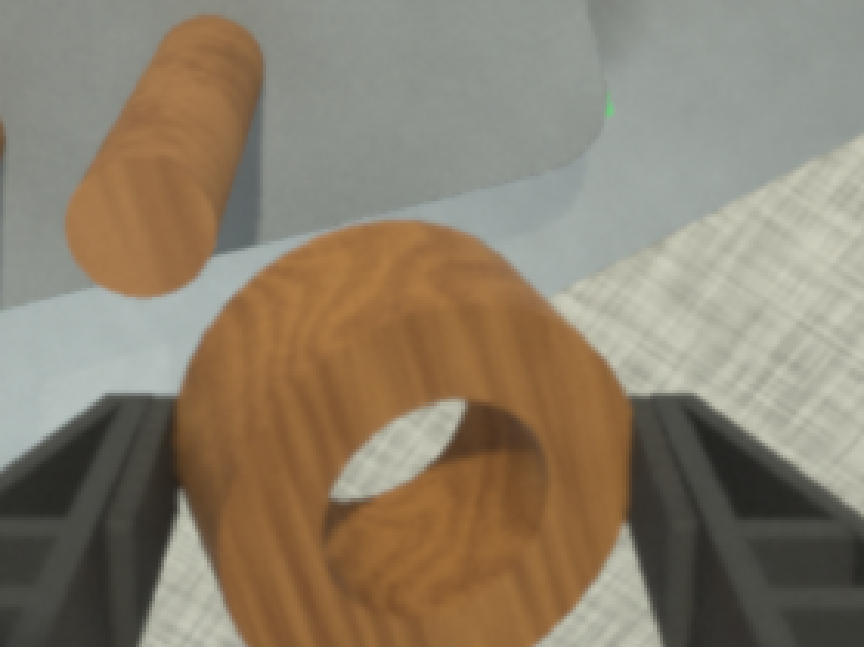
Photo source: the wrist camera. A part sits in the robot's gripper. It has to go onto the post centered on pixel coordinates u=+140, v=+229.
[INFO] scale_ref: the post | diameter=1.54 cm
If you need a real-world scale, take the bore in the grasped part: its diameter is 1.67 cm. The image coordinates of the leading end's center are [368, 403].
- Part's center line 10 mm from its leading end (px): [416, 475]
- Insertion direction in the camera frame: [0.00, -0.26, 0.97]
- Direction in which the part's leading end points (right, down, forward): [-0.35, -0.26, 0.90]
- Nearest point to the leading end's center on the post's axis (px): [57, 421]
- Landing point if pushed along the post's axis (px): [376, 215]
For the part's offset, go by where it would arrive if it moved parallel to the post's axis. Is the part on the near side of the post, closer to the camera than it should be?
Yes
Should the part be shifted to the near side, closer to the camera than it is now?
No
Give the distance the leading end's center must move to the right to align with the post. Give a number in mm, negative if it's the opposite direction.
-23
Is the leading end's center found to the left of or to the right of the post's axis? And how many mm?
Right, 23 mm
